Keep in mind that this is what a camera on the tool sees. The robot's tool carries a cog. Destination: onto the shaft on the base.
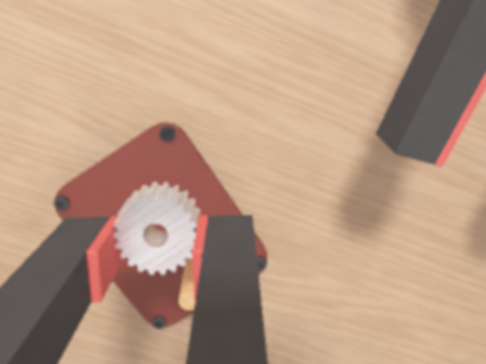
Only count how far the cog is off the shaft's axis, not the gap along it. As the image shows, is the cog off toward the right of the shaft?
No
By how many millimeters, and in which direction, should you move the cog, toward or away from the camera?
28.1 mm away from the camera
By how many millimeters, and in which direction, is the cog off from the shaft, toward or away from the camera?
28.1 mm toward the camera
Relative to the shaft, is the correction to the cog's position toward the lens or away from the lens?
Away from the lens
